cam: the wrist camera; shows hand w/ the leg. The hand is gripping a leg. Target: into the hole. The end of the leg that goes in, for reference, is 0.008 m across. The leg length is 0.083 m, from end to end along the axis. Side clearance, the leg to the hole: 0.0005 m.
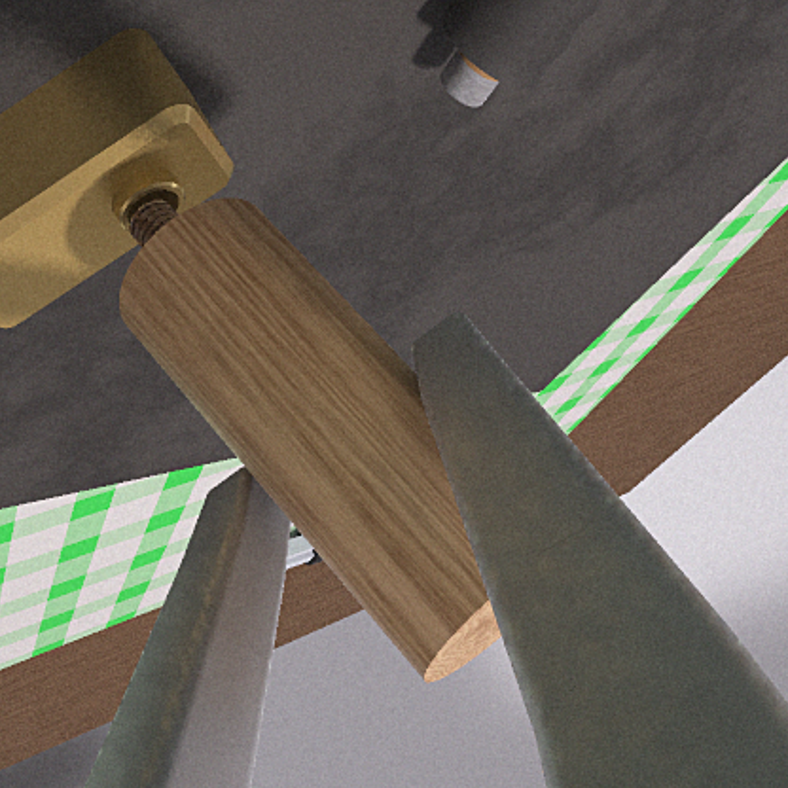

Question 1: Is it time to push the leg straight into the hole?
Not yet. Tilt the leg's rear end 10° left and 4° away from the camera, pivoting on its tip. Move the leg 1.3 mm right. Then guide it straight in.

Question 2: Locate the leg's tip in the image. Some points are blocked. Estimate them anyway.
[149, 218]

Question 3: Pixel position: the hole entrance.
[153, 209]

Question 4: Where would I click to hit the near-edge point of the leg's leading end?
[141, 205]

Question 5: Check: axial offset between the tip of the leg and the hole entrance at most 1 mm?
yes

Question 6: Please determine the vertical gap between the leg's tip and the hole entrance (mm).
0.9

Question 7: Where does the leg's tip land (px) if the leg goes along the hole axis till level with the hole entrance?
[146, 214]
